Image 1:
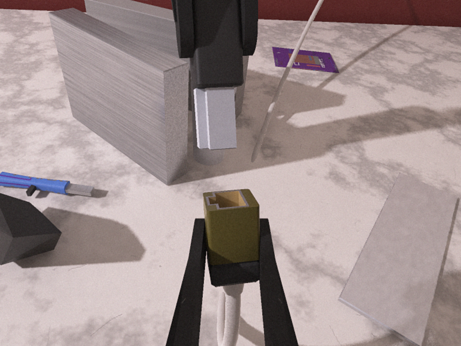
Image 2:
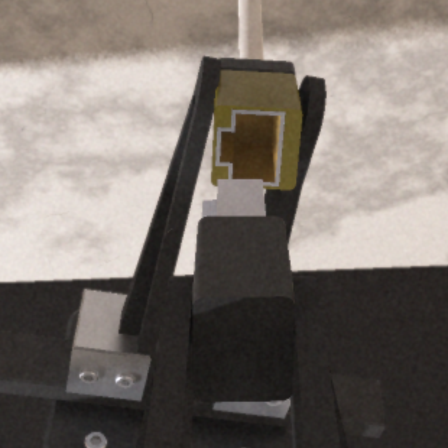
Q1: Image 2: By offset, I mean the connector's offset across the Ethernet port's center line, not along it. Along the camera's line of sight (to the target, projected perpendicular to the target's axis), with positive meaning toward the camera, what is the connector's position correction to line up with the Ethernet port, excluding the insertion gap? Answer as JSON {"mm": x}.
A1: {"mm": 3.1}

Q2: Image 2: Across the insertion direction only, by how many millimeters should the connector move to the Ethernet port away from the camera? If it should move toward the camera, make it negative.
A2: -3.1 mm

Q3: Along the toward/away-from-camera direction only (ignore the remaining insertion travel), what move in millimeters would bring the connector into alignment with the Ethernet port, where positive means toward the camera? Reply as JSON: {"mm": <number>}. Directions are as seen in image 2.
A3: {"mm": 3.1}

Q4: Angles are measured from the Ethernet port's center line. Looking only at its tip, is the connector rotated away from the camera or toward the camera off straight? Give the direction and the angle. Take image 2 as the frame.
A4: Away from the camera, 5°

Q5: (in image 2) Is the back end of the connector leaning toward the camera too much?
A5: Yes

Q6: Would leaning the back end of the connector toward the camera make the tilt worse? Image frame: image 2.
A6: Yes

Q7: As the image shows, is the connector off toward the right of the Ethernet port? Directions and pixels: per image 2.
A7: No

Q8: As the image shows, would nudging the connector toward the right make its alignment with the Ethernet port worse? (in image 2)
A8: No

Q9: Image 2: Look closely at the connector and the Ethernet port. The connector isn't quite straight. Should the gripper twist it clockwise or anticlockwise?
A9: clockwise

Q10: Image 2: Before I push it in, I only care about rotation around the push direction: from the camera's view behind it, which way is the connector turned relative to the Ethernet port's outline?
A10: Counterclockwise

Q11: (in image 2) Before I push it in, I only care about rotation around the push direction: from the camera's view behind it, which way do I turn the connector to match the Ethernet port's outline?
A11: Clockwise
